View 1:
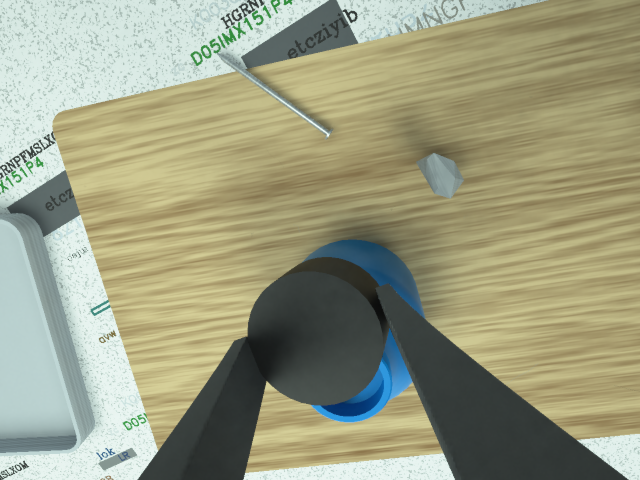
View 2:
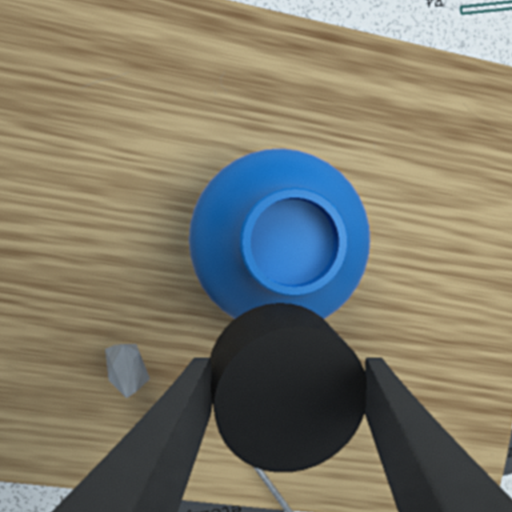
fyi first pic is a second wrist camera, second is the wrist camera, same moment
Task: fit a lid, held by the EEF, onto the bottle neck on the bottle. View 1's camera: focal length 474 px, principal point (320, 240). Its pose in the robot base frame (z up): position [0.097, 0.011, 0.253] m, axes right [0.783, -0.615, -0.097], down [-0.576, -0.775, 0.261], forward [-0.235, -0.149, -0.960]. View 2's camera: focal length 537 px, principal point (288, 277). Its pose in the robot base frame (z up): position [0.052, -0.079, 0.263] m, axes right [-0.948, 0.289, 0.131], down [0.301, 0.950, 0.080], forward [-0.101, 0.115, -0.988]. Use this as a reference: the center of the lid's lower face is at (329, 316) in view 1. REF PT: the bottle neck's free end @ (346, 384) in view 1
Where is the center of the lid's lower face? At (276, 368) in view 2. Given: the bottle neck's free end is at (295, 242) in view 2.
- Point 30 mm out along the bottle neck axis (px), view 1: (342, 433)
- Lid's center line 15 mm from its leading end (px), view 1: (319, 331)
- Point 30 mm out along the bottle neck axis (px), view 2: (311, 244)
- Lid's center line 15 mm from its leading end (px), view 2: (287, 389)
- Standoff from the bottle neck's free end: 19.6 mm
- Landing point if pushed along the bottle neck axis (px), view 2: (270, 354)
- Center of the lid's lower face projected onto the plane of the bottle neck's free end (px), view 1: (333, 294)
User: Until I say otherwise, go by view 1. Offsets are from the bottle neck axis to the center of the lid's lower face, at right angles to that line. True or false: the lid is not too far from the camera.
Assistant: True
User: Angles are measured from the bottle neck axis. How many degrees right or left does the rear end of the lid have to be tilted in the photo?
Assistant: 8° right.
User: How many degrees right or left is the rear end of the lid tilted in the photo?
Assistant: 8° left.
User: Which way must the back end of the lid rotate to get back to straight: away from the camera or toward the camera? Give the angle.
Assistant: Away from the camera, 5°
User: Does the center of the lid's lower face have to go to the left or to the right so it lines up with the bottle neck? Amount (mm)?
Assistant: 9.3 mm right
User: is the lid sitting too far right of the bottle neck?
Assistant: no
